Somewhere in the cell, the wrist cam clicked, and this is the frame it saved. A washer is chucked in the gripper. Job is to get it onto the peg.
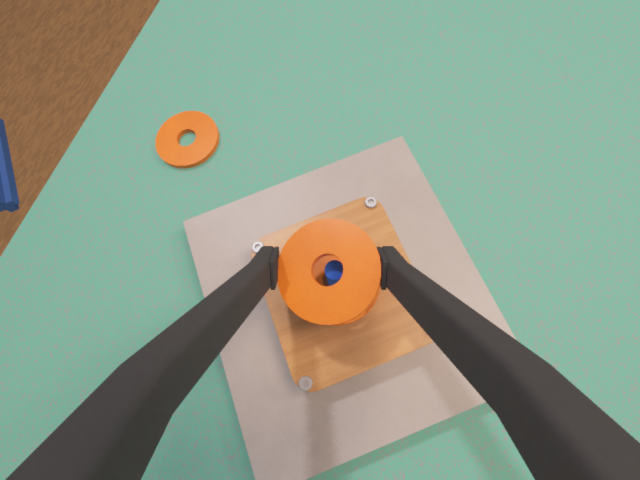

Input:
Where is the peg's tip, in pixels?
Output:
x=334, y=269
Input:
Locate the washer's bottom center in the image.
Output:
x=329, y=271
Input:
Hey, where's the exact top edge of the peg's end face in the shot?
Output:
x=334, y=259
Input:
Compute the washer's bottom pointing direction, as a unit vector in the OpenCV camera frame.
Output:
[0.25, 0.24, 0.94]
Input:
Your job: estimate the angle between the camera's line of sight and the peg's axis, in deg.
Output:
13 deg
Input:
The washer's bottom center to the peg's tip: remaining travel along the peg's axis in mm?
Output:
Can't tell exactly when looking along the axis: about 0 to 13 mm. A look from the side would settle it.
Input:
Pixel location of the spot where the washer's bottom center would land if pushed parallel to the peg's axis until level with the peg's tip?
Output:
x=329, y=274
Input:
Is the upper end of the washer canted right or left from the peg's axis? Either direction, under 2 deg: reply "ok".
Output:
Left
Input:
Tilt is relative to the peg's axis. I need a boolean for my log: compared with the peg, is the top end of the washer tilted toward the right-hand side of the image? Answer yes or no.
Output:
no
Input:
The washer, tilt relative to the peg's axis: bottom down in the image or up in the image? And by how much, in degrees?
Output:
Up, 4 deg
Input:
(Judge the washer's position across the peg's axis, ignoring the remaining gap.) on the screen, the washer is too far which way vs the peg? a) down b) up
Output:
a
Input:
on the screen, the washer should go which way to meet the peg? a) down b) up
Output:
b
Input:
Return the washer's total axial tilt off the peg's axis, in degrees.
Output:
10 deg
